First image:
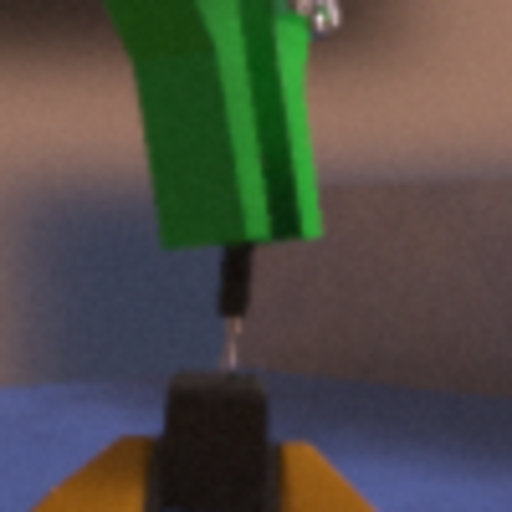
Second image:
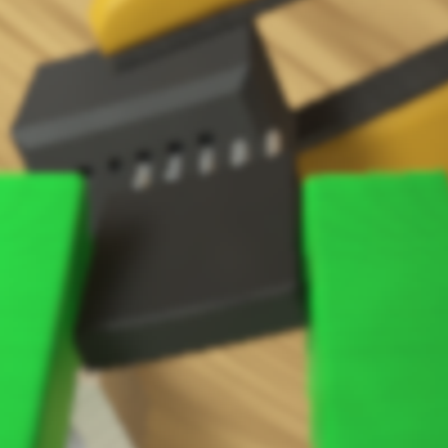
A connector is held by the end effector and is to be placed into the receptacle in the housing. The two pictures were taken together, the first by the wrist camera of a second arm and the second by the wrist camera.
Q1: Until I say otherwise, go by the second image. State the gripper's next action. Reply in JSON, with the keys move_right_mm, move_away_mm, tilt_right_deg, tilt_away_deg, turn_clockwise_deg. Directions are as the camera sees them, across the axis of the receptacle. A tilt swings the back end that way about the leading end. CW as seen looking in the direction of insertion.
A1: {"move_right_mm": -4.9, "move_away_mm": 2.1, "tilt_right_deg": 1, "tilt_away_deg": 2, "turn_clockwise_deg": -2}
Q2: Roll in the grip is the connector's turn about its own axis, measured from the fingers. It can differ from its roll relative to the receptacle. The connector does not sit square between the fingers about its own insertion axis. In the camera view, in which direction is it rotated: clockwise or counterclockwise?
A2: Counterclockwise
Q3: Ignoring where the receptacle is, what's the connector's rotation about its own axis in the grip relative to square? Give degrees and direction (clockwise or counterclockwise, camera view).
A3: 17° counterclockwise
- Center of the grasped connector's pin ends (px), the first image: [228, 366]
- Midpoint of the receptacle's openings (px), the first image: [229, 379]
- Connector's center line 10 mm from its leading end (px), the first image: [235, 286]
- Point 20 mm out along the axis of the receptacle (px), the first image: [237, 224]
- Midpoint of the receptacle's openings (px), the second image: [145, 157]
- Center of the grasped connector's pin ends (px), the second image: [209, 155]
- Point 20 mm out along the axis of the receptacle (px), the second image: [121, 290]
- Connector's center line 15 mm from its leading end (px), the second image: [199, 244]
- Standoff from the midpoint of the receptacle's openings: 2.2 mm
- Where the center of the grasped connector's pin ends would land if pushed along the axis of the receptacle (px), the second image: [210, 142]
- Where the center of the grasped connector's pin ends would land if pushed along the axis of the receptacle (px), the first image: [227, 384]
